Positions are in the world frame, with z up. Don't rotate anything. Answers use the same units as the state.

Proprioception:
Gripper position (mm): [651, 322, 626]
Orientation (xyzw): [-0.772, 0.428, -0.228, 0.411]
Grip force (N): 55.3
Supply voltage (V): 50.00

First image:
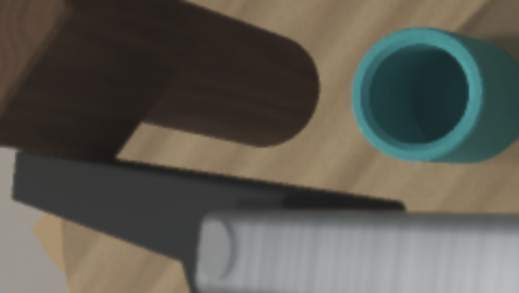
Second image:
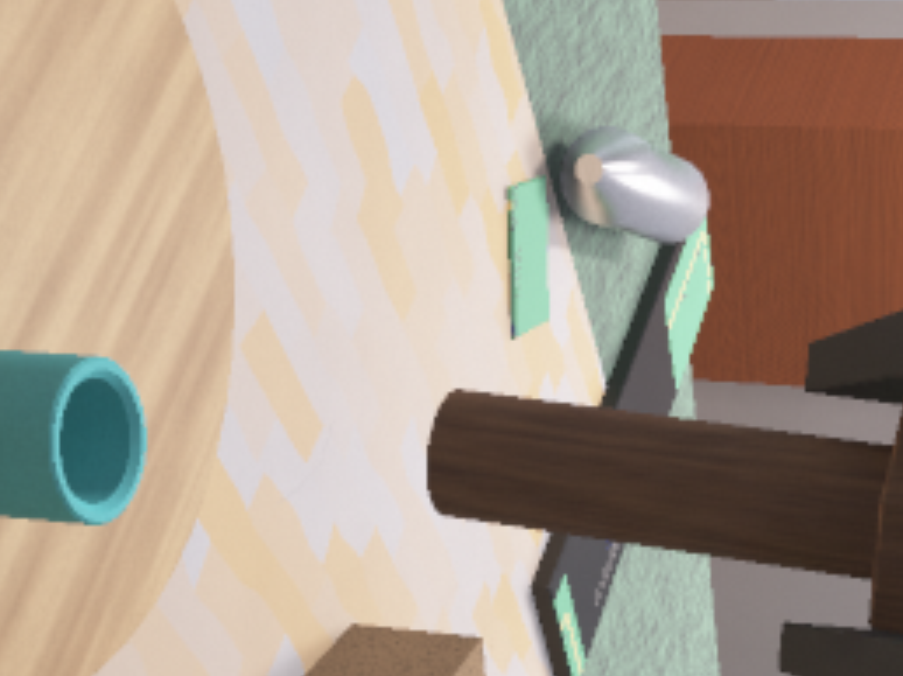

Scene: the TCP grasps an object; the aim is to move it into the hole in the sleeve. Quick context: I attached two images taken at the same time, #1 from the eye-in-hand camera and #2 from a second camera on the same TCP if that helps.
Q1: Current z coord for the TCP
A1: 626
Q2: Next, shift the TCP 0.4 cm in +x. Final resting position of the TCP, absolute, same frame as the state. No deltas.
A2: [655, 322, 626]
